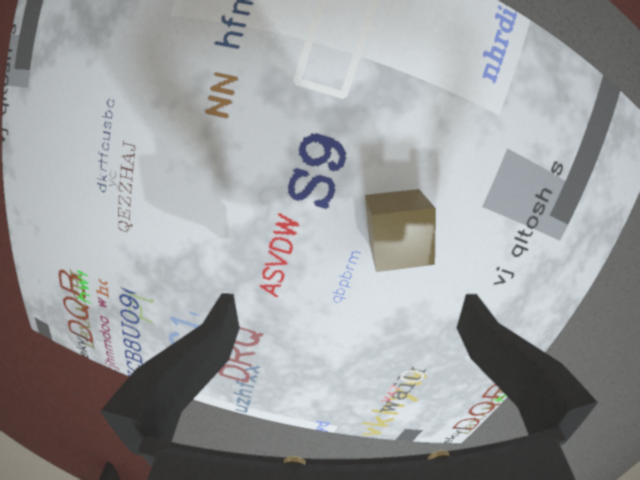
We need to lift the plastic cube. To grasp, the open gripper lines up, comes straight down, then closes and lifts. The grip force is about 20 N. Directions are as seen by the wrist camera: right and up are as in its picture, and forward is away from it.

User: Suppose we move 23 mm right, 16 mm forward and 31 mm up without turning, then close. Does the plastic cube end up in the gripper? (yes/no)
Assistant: yes
